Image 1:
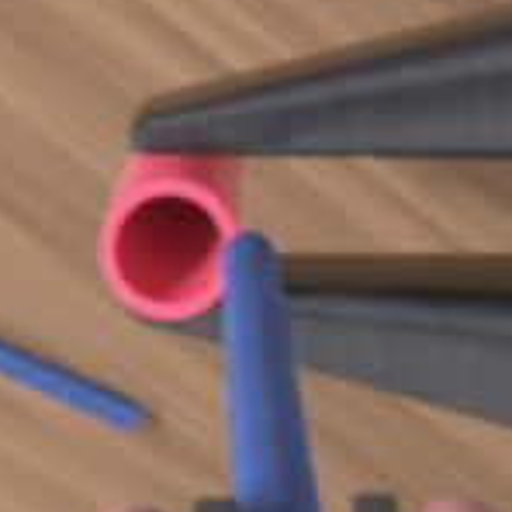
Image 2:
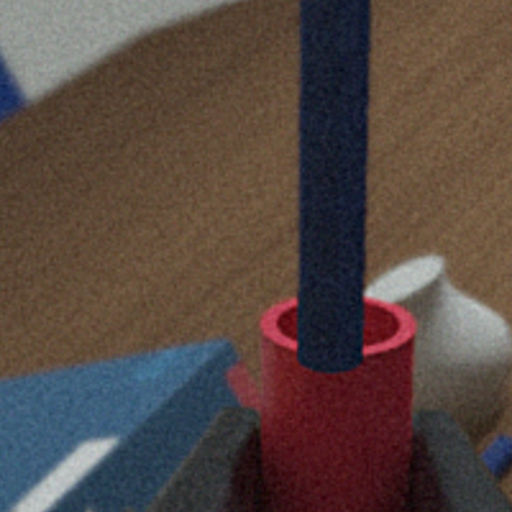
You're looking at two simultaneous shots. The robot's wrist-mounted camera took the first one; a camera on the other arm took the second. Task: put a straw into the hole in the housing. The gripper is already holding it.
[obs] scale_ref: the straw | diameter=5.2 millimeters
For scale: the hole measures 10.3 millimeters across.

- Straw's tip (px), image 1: (248, 257)
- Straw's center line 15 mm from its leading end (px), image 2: (332, 177)
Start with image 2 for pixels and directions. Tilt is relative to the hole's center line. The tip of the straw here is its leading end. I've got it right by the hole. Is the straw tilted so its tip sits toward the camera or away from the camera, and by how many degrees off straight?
Tip away from the camera, 2.1°
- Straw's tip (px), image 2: (330, 357)
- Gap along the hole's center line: 0.2 mm
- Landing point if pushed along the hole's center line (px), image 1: (248, 256)
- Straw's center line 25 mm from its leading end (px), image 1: (258, 348)
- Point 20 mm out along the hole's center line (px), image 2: (343, 88)
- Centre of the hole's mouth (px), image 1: (168, 248)
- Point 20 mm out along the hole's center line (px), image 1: (154, 316)
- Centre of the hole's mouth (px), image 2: (338, 323)
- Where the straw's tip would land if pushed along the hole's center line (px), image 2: (330, 360)
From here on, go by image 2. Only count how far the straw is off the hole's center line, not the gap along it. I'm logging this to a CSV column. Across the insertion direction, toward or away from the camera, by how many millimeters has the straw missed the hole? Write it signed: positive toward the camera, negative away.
7.4
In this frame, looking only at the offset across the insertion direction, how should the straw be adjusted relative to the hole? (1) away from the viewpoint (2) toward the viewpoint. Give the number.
1
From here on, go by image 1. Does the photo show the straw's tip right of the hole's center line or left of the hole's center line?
Right
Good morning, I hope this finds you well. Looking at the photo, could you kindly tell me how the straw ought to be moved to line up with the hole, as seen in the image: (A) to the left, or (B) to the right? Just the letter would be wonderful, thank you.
A
